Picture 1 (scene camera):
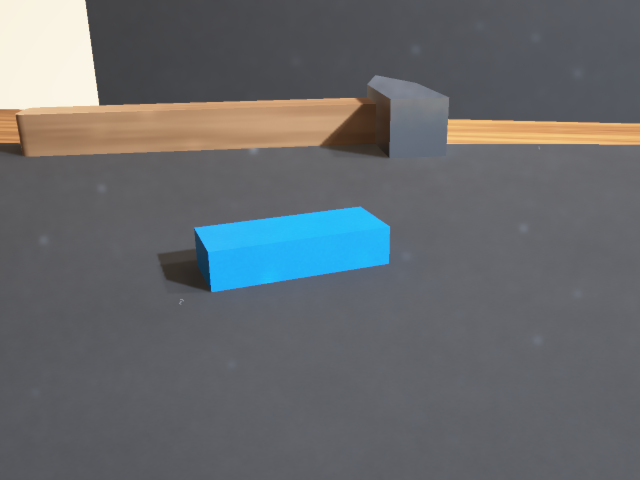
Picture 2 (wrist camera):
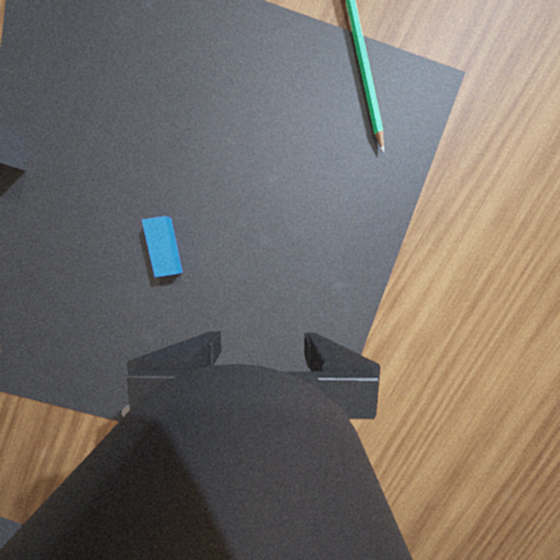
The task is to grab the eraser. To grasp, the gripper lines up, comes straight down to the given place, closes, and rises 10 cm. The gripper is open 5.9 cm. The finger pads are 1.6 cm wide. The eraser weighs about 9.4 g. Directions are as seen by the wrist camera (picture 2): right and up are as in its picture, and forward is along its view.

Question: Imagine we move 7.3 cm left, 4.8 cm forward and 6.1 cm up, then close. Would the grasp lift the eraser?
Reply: No.

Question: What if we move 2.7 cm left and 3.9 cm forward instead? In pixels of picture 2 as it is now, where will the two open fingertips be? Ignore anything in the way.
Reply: (202, 329) and (269, 329)

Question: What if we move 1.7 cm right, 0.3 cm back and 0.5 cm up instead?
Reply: (243, 335) and (328, 336)

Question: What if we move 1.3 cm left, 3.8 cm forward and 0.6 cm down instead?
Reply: (218, 336) and (285, 337)

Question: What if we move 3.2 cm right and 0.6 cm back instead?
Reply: (266, 344) and (352, 345)
